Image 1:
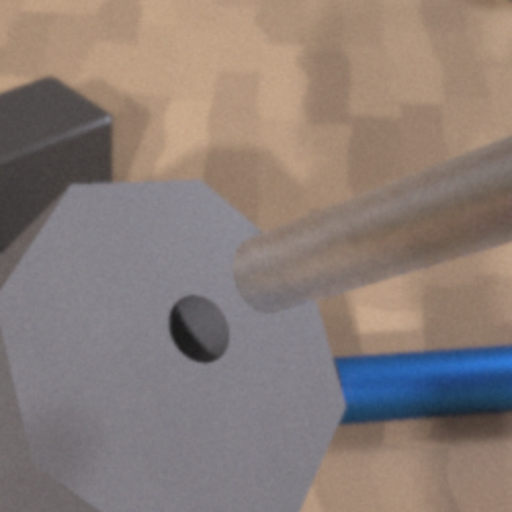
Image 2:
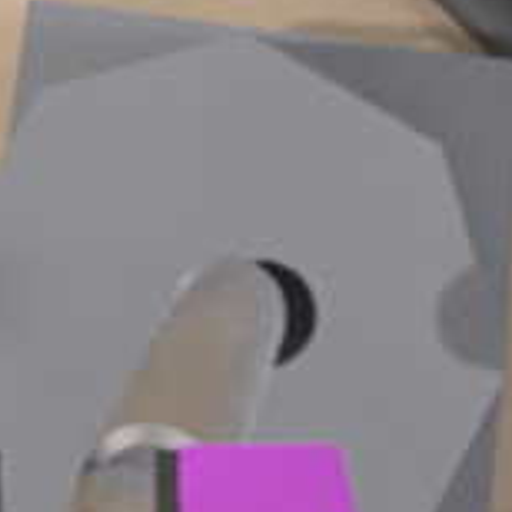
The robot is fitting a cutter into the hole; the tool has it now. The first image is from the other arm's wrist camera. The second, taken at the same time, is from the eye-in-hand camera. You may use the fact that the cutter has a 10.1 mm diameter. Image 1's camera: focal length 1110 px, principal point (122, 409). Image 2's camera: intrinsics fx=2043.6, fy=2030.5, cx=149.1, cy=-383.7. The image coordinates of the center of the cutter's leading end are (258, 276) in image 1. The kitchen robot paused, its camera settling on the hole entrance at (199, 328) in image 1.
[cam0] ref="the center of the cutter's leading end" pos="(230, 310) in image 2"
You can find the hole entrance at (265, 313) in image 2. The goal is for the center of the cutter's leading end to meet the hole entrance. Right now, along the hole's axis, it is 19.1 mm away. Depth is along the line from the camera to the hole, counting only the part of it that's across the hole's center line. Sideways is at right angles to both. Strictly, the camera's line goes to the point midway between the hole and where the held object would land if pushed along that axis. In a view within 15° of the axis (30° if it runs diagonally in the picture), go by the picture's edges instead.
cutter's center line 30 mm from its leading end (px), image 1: (440, 214)
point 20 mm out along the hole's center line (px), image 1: (280, 281)
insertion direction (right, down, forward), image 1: [-0.46, 0.25, 0.85]
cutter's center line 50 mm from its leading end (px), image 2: (147, 508)
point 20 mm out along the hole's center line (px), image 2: (246, 338)
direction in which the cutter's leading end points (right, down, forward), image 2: [0.15, 0.07, 0.99]
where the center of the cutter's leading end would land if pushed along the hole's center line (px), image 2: (249, 289)
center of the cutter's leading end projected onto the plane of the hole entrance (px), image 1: (183, 323)
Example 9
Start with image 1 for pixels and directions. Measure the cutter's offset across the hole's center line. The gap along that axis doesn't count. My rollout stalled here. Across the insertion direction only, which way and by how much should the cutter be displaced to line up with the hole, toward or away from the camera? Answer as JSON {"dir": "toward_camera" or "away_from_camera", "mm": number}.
{"dir": "away_from_camera", "mm": 1.9}
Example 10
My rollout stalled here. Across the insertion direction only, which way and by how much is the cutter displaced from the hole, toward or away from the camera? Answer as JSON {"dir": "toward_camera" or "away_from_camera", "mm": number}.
{"dir": "toward_camera", "mm": 1.9}
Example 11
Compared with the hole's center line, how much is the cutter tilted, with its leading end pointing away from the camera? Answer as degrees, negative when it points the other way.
-1
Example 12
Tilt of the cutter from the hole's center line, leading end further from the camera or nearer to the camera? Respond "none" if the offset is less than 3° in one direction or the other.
none
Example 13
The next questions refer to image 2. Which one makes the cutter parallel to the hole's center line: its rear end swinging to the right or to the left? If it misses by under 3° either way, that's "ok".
ok
